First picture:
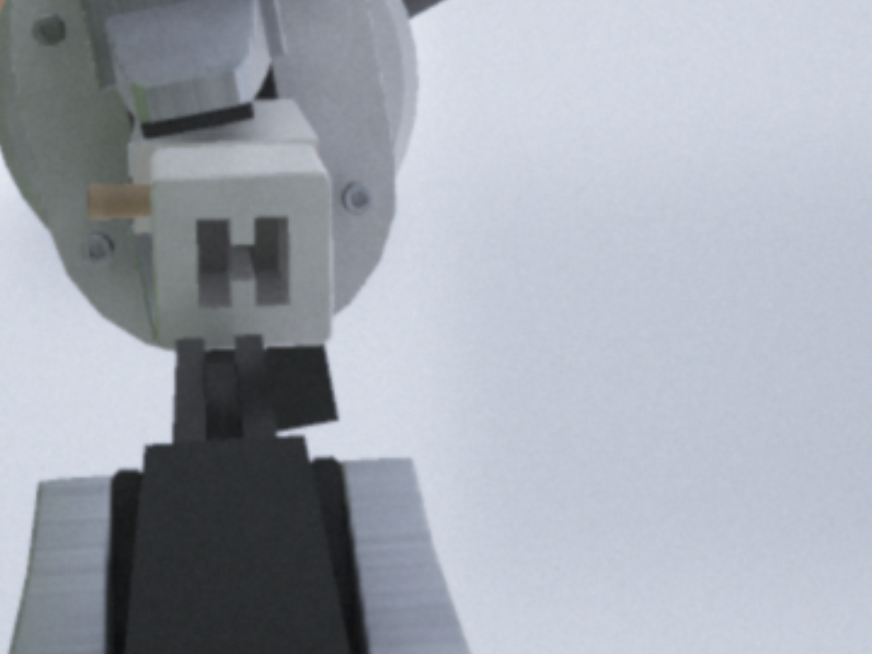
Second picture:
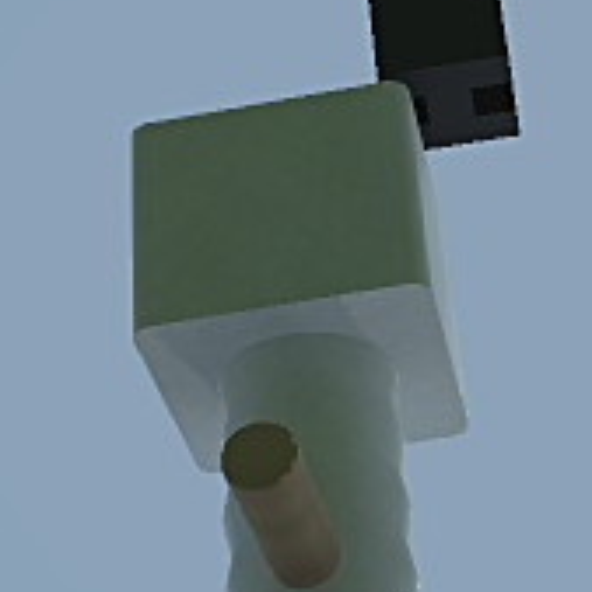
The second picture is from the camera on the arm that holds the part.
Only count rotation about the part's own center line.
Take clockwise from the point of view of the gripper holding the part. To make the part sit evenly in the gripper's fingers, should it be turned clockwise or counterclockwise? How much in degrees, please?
Clockwise, 10°

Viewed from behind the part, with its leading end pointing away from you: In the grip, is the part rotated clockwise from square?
No
